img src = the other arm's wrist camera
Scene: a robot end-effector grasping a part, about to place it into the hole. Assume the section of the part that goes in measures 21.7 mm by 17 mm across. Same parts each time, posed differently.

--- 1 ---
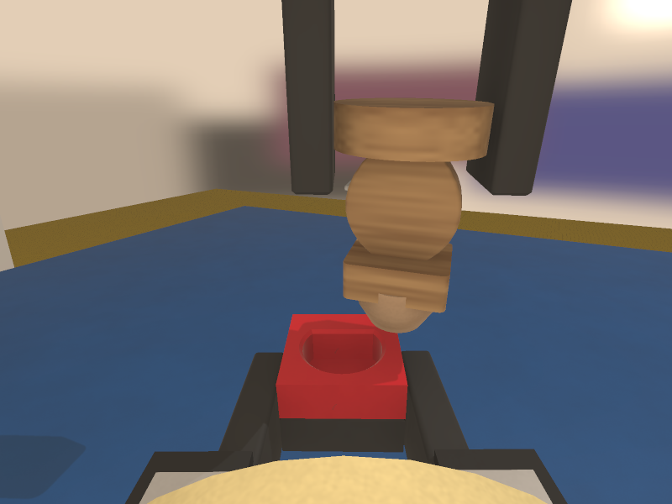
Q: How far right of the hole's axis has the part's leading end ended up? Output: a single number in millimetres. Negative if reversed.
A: +15.1
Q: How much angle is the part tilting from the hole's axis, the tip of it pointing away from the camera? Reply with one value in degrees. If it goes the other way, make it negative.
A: +2
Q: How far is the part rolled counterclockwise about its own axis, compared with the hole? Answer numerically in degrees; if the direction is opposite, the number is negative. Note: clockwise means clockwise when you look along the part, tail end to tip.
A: -15
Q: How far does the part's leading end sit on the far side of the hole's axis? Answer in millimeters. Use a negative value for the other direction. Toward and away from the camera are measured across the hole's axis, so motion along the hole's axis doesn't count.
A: +3.1

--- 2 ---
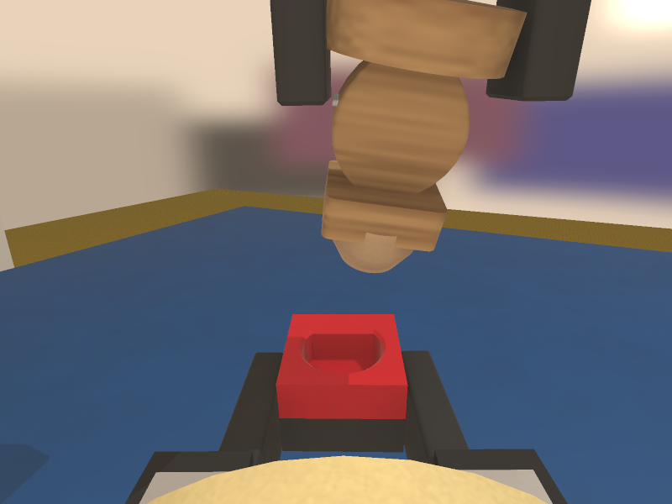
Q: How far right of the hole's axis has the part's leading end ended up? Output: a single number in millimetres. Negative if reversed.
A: +7.0
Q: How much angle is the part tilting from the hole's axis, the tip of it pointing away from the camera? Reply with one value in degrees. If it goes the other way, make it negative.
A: +12
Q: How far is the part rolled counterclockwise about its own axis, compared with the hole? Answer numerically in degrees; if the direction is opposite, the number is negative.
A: +2
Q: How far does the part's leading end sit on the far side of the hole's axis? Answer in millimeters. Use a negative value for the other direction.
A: -0.2

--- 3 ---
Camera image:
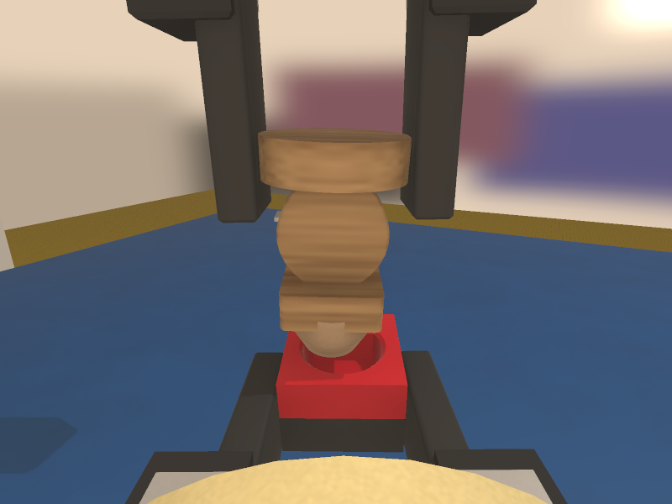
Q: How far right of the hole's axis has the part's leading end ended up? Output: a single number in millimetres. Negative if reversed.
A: -3.3
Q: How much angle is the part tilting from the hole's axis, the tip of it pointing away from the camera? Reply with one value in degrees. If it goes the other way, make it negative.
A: 0
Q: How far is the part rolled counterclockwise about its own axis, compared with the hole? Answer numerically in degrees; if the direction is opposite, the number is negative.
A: +1
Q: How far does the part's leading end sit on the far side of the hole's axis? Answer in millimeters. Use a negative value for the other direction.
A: +0.3

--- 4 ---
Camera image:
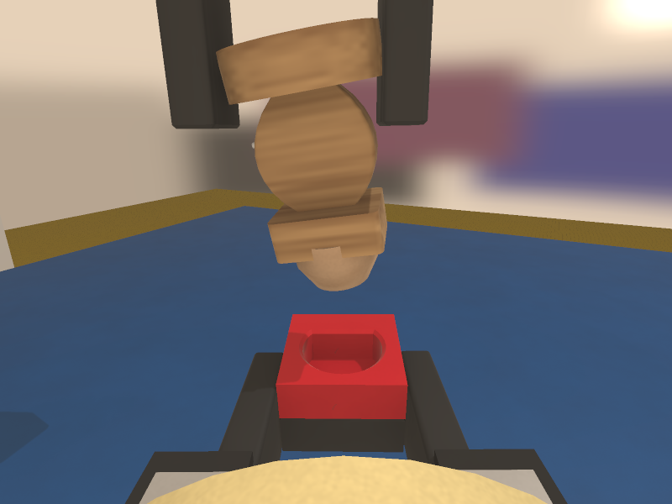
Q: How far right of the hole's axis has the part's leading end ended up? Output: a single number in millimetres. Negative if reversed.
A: +0.1
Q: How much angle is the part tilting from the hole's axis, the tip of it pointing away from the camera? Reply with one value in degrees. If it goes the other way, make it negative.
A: 0
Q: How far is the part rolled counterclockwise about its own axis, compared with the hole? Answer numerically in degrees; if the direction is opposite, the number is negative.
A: -8
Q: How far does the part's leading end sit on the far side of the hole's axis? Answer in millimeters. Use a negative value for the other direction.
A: +0.1

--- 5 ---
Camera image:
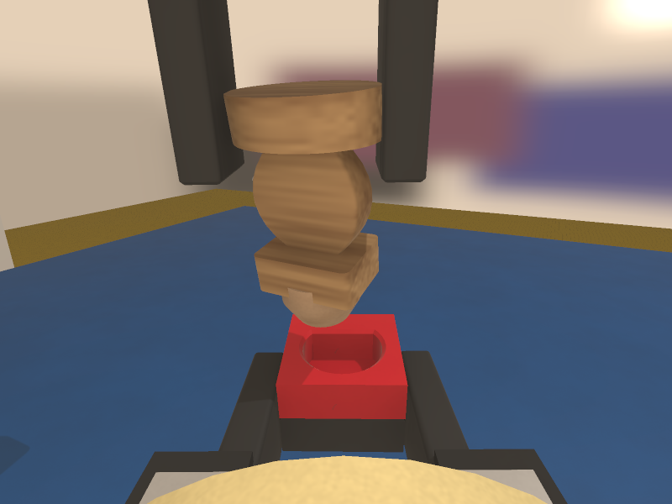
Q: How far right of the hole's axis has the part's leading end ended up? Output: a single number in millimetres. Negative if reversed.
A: -4.9
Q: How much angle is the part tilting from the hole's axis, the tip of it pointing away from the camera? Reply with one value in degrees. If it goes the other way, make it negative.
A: +5
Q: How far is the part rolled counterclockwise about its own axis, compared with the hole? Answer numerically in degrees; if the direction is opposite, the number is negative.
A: -25
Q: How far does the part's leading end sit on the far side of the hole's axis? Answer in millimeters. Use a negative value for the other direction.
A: +0.1

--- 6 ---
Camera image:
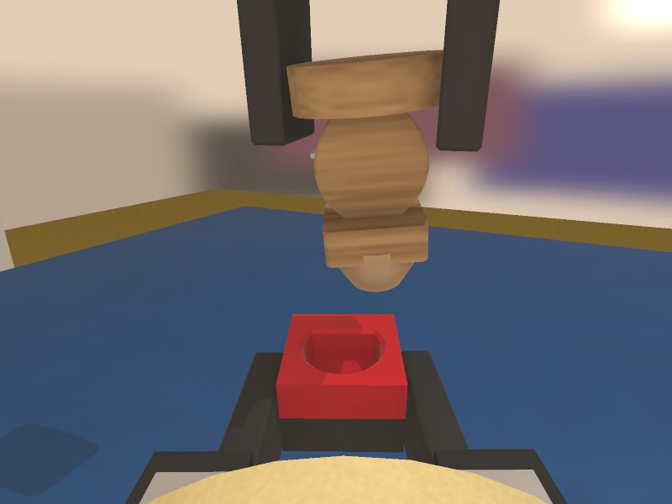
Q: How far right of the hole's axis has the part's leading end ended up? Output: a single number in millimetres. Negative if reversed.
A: +9.7
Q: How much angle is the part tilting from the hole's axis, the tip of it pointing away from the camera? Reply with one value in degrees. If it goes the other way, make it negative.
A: +5
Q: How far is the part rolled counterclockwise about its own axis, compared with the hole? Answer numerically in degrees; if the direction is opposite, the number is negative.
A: 0
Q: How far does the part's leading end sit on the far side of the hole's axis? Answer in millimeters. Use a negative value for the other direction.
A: +8.6

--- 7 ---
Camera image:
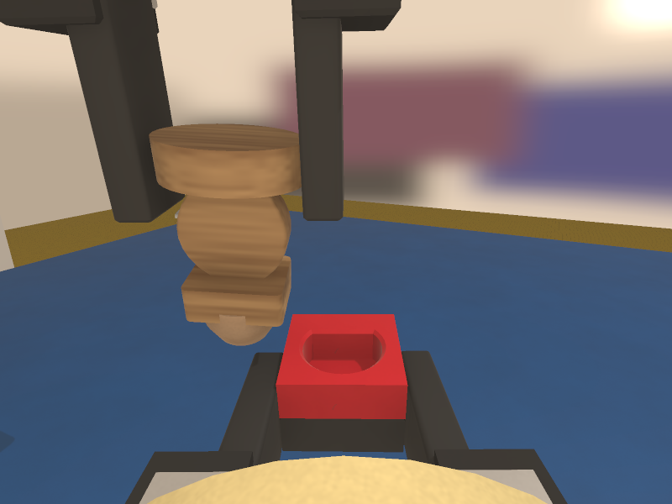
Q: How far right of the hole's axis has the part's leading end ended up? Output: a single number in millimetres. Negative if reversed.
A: -28.3
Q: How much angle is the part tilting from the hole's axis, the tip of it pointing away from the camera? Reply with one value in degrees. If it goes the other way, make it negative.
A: +7
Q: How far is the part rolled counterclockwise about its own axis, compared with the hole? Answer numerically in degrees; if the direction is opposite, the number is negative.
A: 0
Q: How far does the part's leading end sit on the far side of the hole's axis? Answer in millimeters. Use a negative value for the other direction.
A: +10.4

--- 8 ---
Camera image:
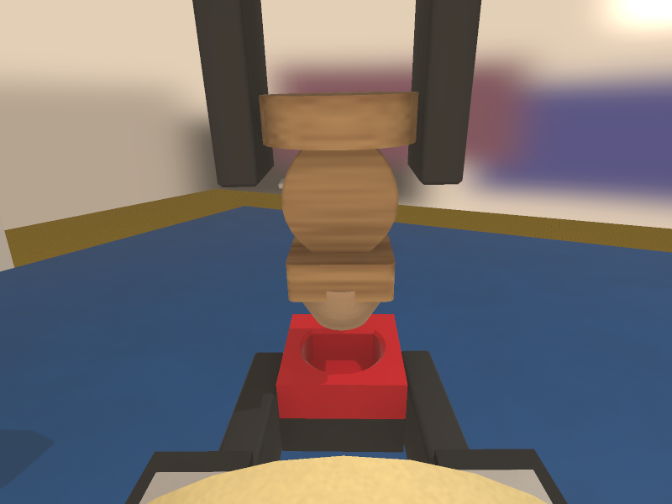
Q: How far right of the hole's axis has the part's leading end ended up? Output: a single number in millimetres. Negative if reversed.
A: 0.0
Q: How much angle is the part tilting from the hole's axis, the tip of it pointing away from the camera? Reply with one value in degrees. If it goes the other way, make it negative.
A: 0
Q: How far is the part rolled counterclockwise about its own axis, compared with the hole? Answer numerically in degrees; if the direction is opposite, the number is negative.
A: 0
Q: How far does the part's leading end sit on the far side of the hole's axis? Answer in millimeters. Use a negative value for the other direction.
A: 0.0
